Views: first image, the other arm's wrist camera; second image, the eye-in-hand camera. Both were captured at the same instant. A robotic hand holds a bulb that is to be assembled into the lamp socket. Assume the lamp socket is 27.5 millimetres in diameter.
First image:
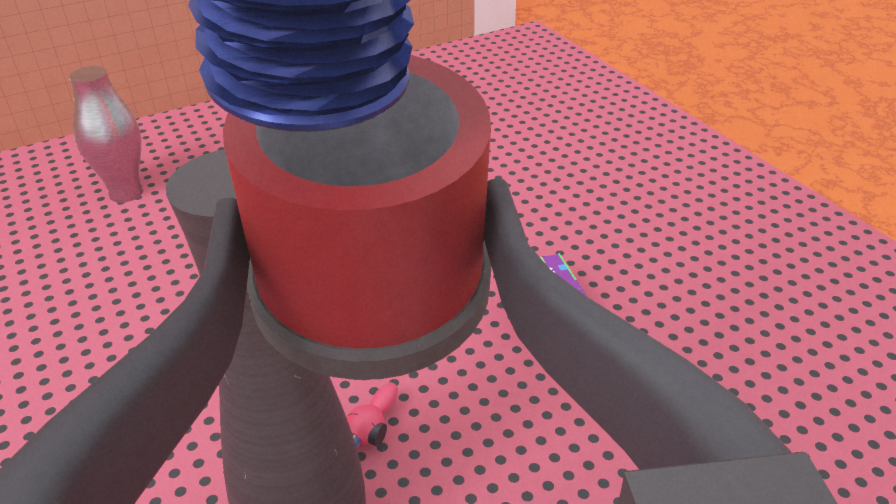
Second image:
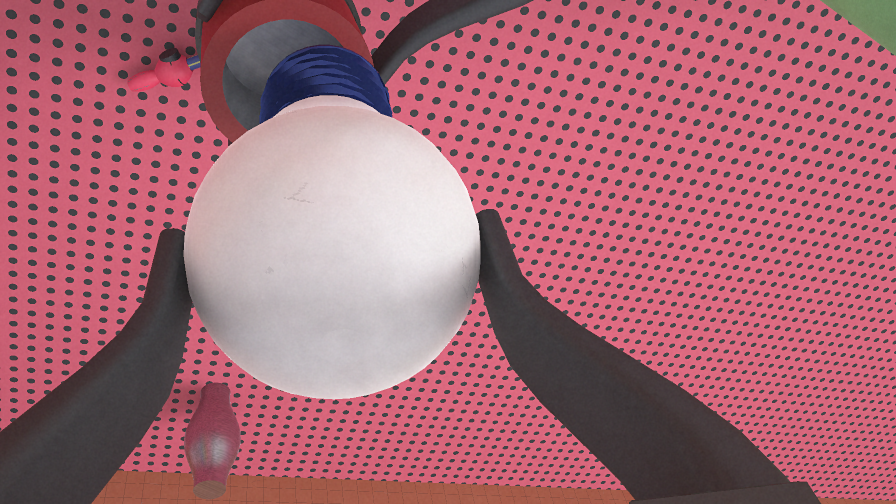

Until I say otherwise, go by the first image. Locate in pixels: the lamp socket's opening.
(358, 120)
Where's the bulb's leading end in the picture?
(308, 80)
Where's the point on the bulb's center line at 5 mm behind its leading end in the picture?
(306, 43)
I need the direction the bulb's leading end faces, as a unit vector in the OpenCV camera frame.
[-0.06, 0.76, 0.65]
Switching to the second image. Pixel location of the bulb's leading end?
(326, 102)
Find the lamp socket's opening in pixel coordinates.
(290, 84)
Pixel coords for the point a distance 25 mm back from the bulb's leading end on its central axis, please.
(329, 160)
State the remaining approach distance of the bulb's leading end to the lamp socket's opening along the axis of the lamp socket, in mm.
9 mm
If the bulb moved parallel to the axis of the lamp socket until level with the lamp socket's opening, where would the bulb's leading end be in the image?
(321, 86)
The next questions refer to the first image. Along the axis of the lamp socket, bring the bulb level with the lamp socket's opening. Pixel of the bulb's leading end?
(316, 137)
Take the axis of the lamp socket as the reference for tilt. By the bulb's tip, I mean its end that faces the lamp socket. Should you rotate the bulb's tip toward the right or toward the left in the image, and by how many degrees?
Toward the right, 3°
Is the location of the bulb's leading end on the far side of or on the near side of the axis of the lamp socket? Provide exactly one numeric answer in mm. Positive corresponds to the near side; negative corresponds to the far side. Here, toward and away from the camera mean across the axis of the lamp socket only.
+3
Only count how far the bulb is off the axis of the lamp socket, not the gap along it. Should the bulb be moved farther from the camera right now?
Yes
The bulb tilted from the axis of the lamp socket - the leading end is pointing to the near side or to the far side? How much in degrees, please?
Near side, 4°
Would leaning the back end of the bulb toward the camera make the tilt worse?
No
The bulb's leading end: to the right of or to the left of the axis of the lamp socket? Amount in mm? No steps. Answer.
Left, 6 mm
